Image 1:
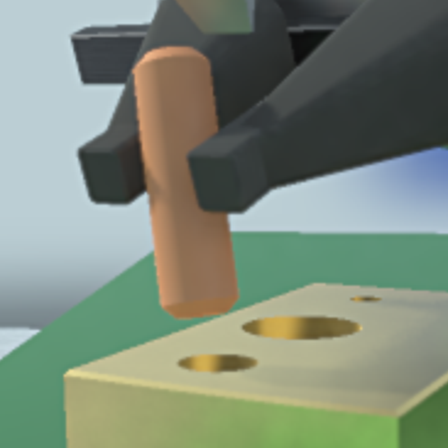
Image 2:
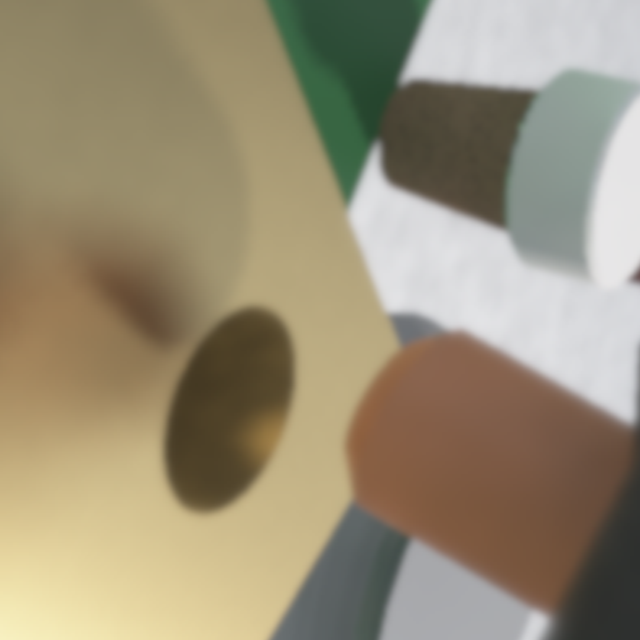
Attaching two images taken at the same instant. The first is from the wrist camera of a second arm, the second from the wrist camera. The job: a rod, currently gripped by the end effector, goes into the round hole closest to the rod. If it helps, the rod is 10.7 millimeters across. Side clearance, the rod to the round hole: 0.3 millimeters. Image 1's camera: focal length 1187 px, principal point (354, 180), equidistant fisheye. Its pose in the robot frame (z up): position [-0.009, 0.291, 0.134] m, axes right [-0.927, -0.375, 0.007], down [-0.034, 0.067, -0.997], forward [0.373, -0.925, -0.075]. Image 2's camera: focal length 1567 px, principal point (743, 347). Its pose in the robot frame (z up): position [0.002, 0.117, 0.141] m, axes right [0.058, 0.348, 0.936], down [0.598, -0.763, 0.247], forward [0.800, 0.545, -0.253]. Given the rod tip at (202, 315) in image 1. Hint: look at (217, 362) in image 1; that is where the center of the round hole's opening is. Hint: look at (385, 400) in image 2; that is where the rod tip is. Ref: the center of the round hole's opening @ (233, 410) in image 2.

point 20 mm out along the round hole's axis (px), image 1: (216, 218)
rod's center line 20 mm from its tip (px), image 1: (183, 170)
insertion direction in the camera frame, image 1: [-0.01, 1.00, 0.07]
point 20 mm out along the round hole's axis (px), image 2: (581, 514)
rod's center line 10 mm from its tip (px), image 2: (547, 494)
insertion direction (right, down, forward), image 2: [-0.94, -0.25, 0.25]
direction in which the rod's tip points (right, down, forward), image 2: [-0.87, -0.48, 0.15]
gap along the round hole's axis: 7.1 mm
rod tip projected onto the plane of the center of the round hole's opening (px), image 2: (269, 366)
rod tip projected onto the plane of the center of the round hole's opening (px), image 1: (202, 367)
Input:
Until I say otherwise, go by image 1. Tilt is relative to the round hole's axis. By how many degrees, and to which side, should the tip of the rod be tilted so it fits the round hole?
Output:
7° to the left
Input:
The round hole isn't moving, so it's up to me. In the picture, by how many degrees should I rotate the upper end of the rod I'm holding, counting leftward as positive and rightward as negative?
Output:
-7°
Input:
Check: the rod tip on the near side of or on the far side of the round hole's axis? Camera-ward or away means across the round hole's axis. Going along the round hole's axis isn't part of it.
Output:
near side
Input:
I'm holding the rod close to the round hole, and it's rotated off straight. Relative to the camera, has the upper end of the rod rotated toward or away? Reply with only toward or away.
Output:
away
